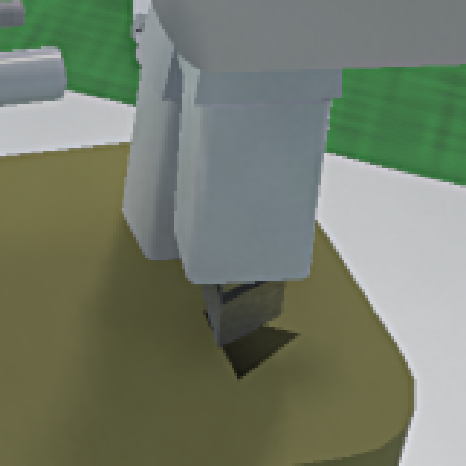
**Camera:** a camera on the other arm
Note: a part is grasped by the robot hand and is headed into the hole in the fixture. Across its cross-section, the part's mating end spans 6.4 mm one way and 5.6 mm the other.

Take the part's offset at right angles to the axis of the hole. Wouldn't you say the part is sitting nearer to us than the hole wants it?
No
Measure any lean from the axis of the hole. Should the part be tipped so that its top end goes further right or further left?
right
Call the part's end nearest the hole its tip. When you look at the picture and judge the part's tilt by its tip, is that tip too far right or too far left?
The tip is too far right.
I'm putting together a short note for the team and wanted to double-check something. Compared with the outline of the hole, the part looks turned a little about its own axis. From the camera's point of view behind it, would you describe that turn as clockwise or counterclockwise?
Clockwise
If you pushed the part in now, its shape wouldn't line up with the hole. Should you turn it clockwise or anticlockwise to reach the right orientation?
Turn it anticlockwise.
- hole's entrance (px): x=247, y=341
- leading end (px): x=232, y=319
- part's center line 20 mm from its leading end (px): x=253, y=112
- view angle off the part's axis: 47°
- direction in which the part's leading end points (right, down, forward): [0.05, 0.84, 0.54]
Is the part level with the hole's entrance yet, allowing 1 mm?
yes
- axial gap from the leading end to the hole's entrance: 1 mm
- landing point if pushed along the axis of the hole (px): x=231, y=326
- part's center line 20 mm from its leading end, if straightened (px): x=271, y=114
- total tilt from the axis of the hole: 4°
